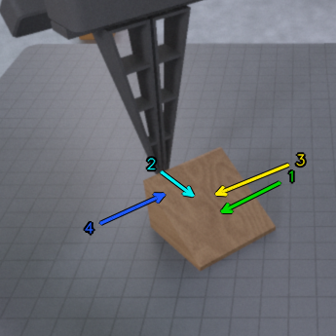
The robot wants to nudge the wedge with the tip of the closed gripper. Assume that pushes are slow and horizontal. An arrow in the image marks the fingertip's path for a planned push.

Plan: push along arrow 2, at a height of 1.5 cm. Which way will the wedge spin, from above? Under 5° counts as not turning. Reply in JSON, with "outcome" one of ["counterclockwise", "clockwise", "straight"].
{"outcome": "straight"}
